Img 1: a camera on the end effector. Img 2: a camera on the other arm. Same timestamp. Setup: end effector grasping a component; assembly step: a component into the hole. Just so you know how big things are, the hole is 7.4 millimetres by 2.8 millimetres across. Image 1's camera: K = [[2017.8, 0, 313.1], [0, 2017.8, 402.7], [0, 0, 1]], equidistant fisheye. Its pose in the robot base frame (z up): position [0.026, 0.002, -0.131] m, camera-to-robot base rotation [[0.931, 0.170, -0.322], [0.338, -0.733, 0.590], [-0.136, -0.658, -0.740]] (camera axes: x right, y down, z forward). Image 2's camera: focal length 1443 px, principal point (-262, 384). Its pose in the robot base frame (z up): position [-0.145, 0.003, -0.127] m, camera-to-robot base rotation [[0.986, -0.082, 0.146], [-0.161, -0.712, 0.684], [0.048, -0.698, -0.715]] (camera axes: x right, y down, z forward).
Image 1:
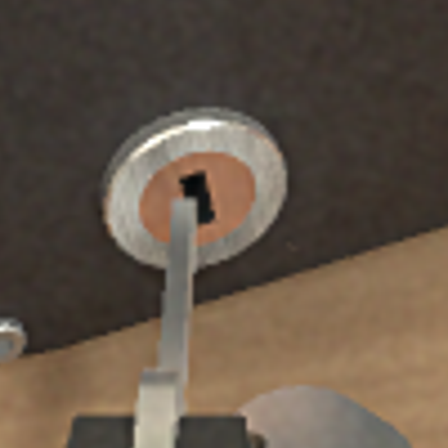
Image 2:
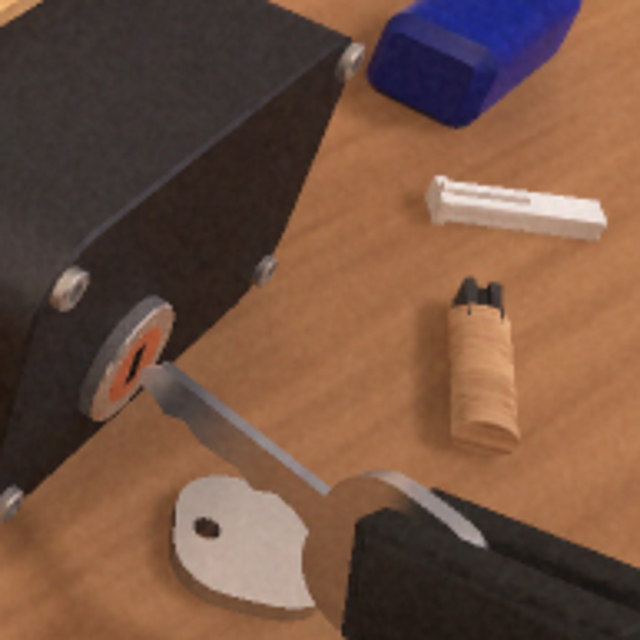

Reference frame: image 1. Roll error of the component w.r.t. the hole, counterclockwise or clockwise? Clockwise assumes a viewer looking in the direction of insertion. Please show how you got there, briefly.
Across its tip, its midline runs from (175, 208) to (196, 208)
Matched to the hole, that would run from (176, 210) to (196, 207)
So it's rolled about 9° clockwise
Final answer: Clockwise
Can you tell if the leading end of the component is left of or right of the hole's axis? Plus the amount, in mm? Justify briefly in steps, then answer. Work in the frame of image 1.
Tip at (186, 208), hole at (197, 199)
Gap along the axis ≈ 2.3 mm
Pushed straight in, it lands at (180, 195)
Its miss has a component of 14.2 px left
Scale that way ≈ 9.52 px/mm
Offset = 14.2 / 9.52 = 1.5 mm
Final answer: Left, 1.5 mm
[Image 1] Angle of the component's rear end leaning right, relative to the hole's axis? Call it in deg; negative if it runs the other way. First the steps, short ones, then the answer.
Tip at (186, 208)
30 mm back along its center line: (170, 402)
If it were straight, that would be at (265, 407)
The difference has a component of 85.7 px left
At about 10.73 px/mm, that's 85.7 / 10.73 = 8.0 mm
Its rear end leans asin(8.0 / 30) = 15° that way, so its tip points right
Final answer: -15
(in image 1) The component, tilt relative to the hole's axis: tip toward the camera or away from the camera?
Away
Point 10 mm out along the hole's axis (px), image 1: (222, 260)
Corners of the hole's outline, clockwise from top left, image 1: (178, 177), (204, 169), (216, 221), (191, 228)
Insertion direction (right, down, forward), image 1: [-0.29, -0.69, 0.66]
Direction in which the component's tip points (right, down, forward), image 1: [0.00, -0.67, 0.74]
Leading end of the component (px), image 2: (144, 372)
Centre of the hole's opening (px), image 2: (134, 364)
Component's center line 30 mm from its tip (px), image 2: (304, 500)
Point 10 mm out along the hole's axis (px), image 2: (194, 400)
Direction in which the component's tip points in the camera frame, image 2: [-0.50, -0.56, 0.66]
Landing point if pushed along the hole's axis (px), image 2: (130, 364)
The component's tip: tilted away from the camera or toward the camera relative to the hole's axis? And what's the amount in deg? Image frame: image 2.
Away, 16°
